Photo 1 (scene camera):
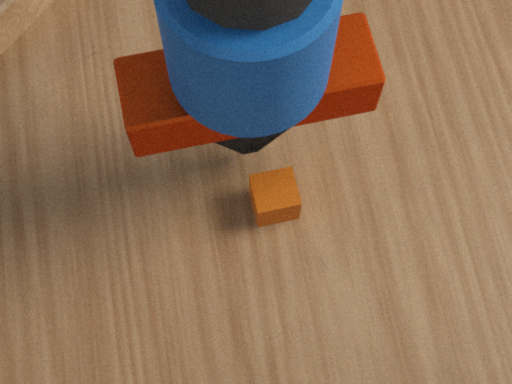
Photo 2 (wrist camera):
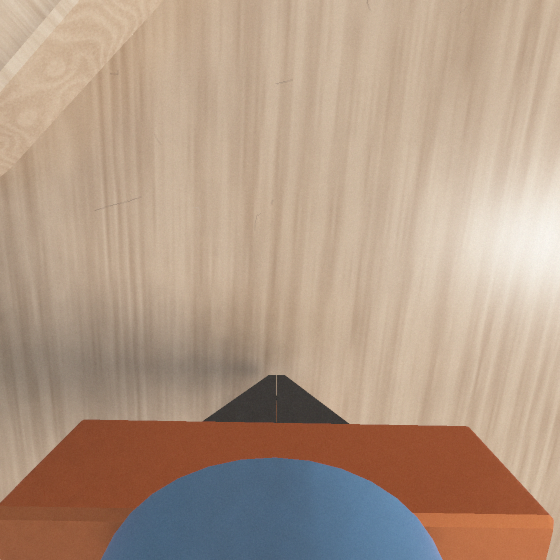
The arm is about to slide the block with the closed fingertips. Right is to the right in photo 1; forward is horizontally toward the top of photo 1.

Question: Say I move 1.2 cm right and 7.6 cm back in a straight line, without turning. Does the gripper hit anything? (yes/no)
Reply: yes
